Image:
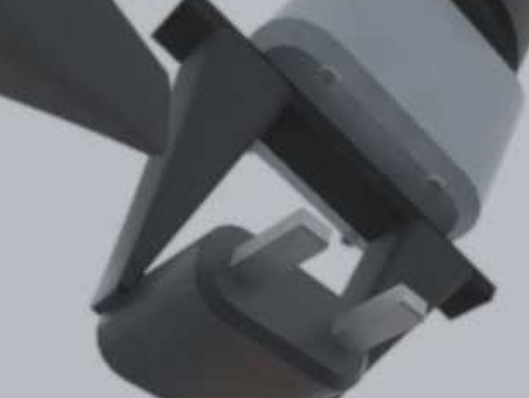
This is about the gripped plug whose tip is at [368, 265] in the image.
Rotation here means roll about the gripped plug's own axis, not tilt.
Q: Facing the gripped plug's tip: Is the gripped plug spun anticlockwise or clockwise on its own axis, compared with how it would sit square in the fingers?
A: Anticlockwise
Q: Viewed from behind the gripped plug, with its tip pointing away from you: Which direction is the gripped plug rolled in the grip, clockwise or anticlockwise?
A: Clockwise
